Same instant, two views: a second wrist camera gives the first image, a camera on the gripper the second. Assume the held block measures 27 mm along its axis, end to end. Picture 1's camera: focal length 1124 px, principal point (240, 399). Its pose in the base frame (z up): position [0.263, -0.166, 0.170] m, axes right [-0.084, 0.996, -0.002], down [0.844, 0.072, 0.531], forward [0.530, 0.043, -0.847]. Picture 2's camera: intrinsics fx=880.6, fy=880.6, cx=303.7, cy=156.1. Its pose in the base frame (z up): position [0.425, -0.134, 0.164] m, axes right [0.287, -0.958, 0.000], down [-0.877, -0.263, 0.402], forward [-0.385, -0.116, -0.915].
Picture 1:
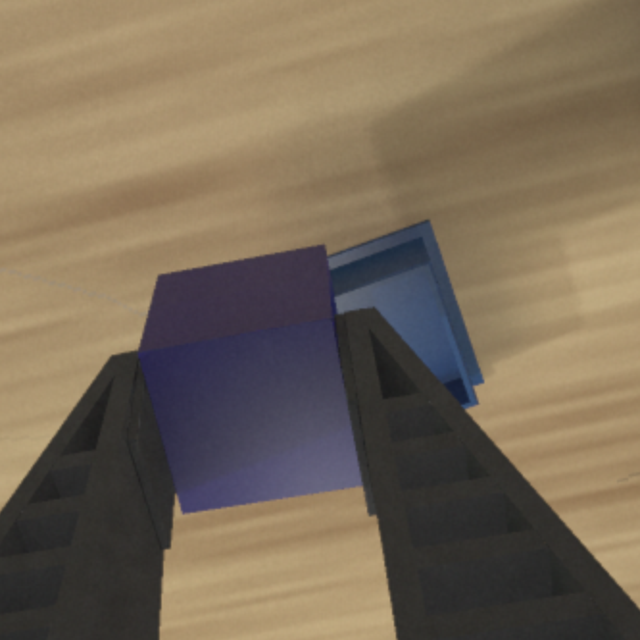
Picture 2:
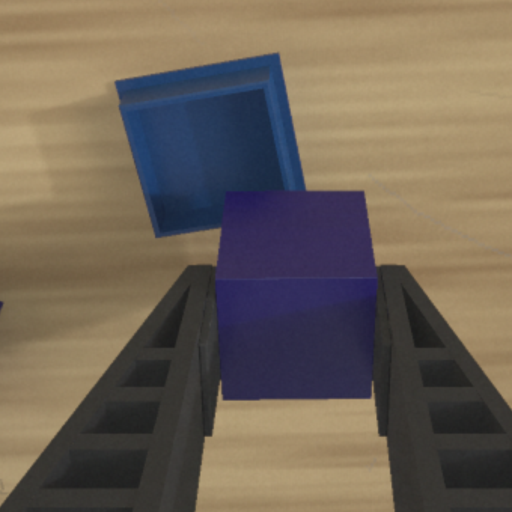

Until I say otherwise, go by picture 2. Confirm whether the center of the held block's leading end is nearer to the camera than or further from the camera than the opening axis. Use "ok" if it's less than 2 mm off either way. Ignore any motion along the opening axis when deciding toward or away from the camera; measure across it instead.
Further
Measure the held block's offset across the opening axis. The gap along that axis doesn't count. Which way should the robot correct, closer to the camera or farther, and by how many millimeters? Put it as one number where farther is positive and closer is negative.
-11.5 mm
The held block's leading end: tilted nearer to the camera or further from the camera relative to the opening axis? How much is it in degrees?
Nearer, 4°
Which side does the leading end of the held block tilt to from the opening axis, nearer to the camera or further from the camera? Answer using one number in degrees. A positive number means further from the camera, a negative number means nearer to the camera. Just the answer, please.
-4
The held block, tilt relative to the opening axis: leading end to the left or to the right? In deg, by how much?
Left, 1°
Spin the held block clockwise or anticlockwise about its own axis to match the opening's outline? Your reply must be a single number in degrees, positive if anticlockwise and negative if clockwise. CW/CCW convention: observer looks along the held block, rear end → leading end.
10
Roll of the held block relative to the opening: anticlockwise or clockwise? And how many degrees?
Clockwise, 10°
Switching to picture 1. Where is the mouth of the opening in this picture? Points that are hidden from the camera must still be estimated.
(371, 364)
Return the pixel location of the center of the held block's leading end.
(257, 335)
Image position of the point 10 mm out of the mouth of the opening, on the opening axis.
(377, 397)
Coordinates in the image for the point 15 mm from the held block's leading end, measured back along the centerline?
(255, 380)
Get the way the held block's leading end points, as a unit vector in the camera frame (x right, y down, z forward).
[0.03, -0.47, 0.88]
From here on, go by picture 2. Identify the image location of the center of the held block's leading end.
(295, 247)
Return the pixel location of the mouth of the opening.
(209, 163)
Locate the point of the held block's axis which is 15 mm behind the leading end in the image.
(296, 296)
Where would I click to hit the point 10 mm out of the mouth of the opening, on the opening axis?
(204, 185)
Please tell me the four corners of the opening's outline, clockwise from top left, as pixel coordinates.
(126, 111), (263, 88), (289, 212), (160, 233)
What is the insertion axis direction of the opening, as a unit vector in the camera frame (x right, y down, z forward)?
[0.00, -0.40, 0.92]
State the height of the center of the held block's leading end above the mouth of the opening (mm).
8.4 mm
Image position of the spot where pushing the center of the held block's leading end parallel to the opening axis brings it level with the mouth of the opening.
(295, 226)
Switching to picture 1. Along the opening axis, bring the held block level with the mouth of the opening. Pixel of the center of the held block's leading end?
(257, 309)
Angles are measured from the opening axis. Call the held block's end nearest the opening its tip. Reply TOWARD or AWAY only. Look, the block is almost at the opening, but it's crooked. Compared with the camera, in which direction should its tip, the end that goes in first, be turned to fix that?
TOWARD
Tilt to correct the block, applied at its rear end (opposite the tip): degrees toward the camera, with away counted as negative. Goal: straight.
-4°
